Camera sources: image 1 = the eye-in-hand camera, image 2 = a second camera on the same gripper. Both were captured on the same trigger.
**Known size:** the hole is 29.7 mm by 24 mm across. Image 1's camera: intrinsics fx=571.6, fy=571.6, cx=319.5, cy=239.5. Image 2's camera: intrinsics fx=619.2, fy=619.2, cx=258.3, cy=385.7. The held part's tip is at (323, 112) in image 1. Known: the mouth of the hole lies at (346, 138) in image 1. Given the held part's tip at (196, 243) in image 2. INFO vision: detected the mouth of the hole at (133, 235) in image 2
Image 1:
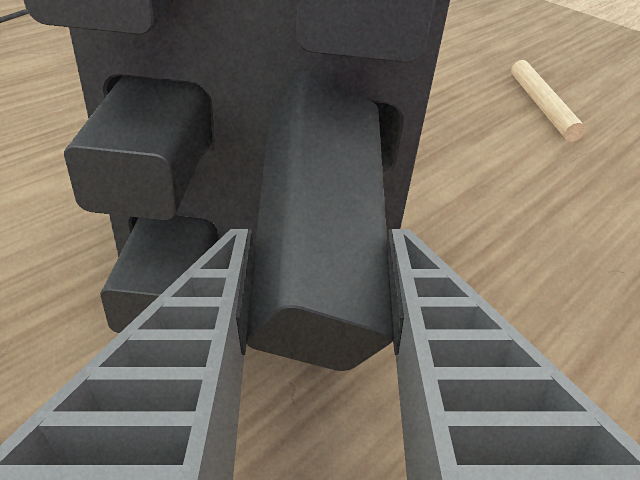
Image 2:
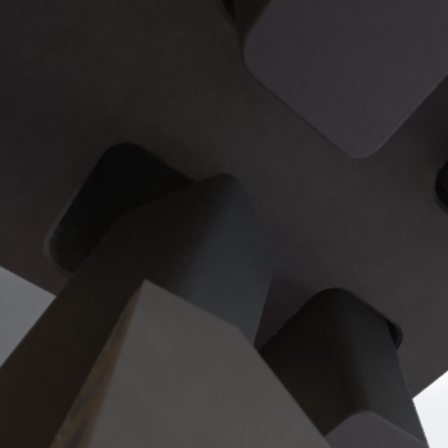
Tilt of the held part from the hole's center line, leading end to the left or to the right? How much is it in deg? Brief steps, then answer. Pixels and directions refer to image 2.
Leading end at (196, 243)
10 mm back along its center line: (183, 269)
If it were straight, that would be at (195, 272)
The difference has a component of 12.6 px to the left
At about 5.83 px/mm, that's 12.6 / 5.83 = 2.2 mm
Its tail end leans asin(2.2 / 10) = 13° that way, so its leading end points to the right
Answer: 13 deg right

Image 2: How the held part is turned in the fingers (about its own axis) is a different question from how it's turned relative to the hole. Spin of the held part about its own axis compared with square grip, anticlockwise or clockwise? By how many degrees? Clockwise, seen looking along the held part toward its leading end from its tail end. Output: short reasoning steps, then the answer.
Across its leading end, its midline runs from (169, 193) to (220, 289)
Square in the fingers, that would run from (149, 210) to (241, 275)
So it's rolled about 30° clockwise
Answer: 30 deg clockwise

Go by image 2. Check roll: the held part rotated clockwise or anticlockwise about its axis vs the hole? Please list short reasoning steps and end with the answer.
Across its leading end, its midline runs from (169, 193) to (220, 289)
Matched to the hole, that would run from (150, 207) to (239, 277)
So it's rolled about 26° clockwise
Answer: Clockwise
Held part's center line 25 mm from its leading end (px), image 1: (322, 178)
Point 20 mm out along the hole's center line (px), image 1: (342, 177)
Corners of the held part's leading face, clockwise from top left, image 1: (299, 65), (383, 106), (344, 152), (265, 118)
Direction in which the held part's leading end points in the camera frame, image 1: [0.02, -0.80, 0.60]
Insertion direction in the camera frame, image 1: [0.08, -0.65, 0.75]
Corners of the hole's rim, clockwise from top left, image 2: (117, 131), (232, 212), (146, 317), (37, 257)
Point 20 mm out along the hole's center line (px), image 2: (122, 295)
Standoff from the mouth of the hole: 3.3 mm
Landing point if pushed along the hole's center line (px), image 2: (196, 234)
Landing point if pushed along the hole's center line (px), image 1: (324, 106)

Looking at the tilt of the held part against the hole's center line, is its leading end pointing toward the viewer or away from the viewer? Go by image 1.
Toward

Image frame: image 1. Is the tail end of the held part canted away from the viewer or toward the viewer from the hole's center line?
Away

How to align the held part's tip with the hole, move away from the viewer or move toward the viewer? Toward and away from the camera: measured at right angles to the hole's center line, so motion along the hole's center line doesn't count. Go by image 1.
Away

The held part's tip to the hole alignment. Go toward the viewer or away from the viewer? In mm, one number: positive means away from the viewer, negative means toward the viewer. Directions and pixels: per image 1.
9.3

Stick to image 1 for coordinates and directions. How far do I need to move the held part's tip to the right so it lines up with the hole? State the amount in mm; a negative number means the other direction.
7.3

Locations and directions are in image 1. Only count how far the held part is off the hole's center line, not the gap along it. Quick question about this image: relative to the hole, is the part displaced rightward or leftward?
It's displaced leftward.
